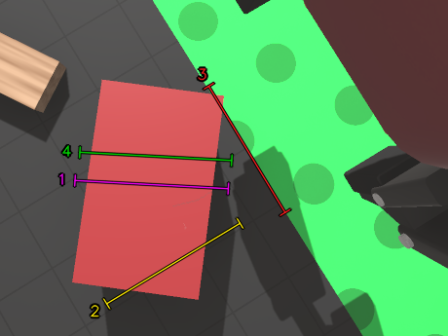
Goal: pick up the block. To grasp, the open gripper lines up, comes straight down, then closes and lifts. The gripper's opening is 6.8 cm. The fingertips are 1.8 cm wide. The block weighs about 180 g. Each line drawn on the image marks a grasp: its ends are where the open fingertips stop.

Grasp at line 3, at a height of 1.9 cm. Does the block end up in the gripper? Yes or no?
No
